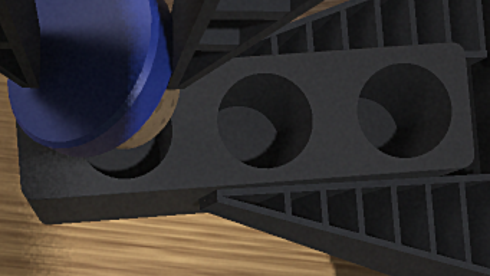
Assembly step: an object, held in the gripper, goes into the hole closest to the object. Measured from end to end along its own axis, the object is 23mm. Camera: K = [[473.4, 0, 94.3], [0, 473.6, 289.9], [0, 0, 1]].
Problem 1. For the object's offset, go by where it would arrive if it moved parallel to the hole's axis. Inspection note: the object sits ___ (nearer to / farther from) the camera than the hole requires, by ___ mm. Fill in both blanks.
Farther from, 1.9 mm
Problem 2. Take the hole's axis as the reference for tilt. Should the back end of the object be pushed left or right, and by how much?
Right, 34°
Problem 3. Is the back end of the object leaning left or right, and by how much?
Left, 34°
